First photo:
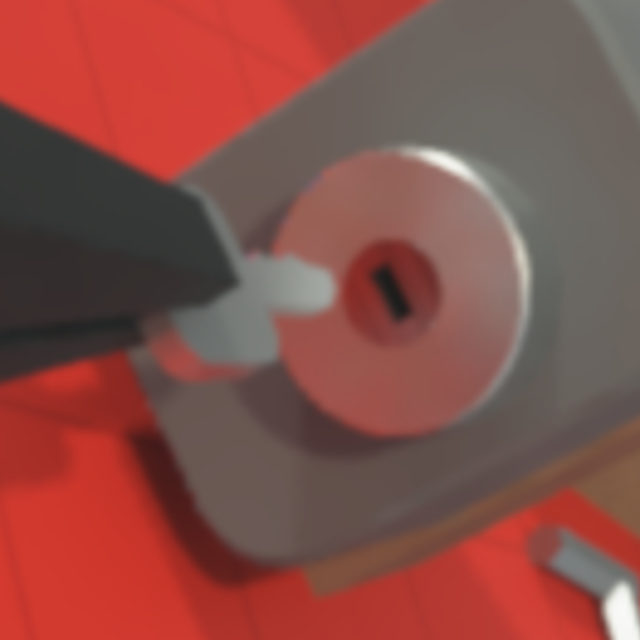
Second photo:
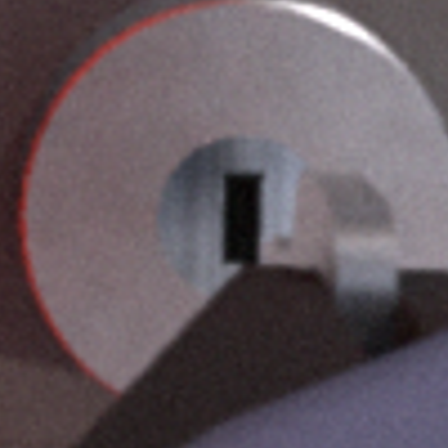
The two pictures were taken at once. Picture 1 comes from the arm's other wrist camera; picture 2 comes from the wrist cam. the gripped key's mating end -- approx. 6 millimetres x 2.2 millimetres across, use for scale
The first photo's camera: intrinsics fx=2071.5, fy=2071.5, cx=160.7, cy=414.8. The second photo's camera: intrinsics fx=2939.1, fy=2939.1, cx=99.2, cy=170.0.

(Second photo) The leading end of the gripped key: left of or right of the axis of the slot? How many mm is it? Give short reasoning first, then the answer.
Tip at (278, 255), slot at (241, 218)
Gap along the axis ≈ 17.0 mm
Pushed straight in, it lands at (256, 203)
Its miss has a component of 14.2 px right
Scale that way ≈ 14.07 px/mm
Offset = 14.2 / 14.07 = 1.0 mm
Answer: 1.0 mm right
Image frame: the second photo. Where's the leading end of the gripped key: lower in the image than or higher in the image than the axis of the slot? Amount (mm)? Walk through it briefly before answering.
Tip at (278, 255), slot at (241, 218)
Gap along the axis ≈ 17.0 mm
Pushed straight in, it lands at (256, 203)
Its miss has a component of 14.9 px up in the image
Scale that way ≈ 13.82 px/mm
Offset = 14.9 / 13.82 = 1.1 mm
Answer: 1.1 mm higher
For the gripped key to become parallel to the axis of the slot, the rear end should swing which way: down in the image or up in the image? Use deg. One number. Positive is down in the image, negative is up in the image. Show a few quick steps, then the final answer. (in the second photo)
Tip at (278, 255)
10 mm back along its center line: (297, 286)
If it were straight, that would be at (293, 289)
The difference has a component of 3.6 px up in the image
At about 15.76 px/mm, that's 3.6 / 15.76 = 0.2 mm
Its rear end leans asin(0.2 / 10) = 1° that way, so its tip points down in the image
Answer: +1
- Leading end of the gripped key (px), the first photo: (323, 283)
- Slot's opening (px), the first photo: (391, 293)
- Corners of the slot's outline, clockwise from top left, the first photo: (368, 273), (388, 260), (415, 313), (394, 325)
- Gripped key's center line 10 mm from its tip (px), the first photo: (277, 282)
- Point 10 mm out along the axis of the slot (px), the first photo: (350, 295)
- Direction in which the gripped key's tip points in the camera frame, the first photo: [0.51, -0.04, 0.86]
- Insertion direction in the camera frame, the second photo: [-0.03, -0.19, 0.98]
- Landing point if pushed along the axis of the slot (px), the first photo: (394, 280)
